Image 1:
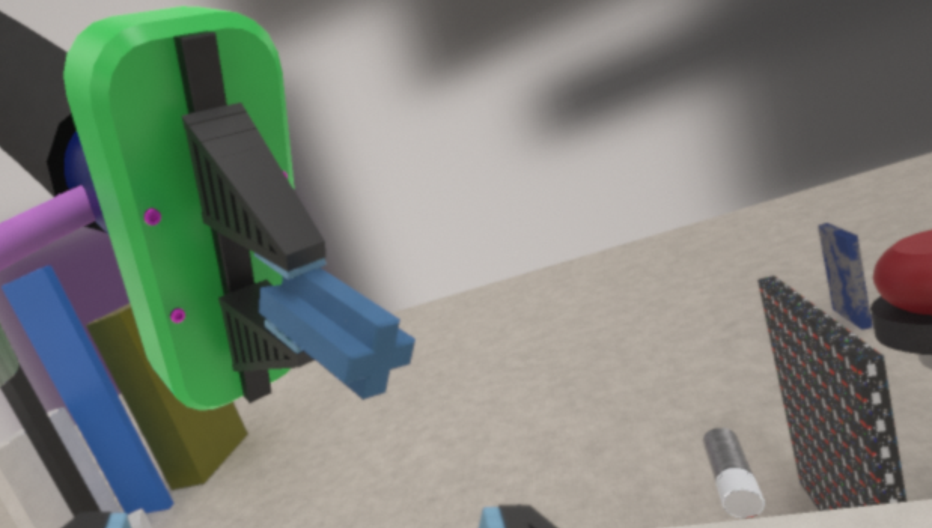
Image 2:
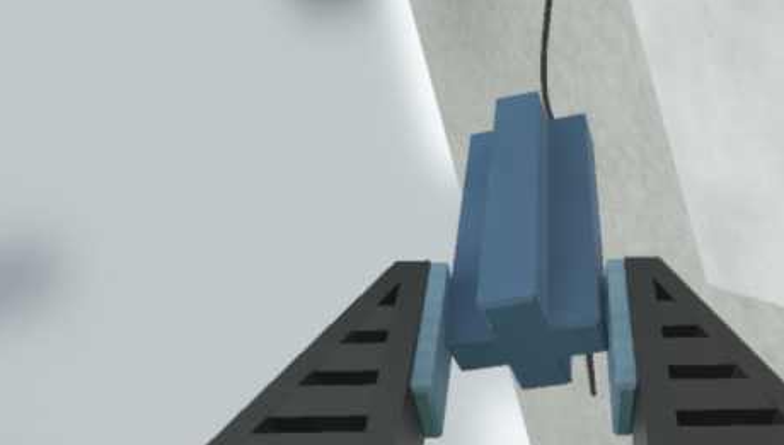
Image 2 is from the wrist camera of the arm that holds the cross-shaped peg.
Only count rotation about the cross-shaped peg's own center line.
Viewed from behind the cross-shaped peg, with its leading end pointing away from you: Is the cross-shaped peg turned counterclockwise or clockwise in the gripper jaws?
counterclockwise

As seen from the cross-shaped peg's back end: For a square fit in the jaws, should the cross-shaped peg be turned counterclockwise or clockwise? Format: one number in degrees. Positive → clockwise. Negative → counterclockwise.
12.6

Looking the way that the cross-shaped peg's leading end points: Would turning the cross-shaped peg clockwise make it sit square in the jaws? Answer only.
yes

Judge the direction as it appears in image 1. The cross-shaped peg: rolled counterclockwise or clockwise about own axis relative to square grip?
clockwise
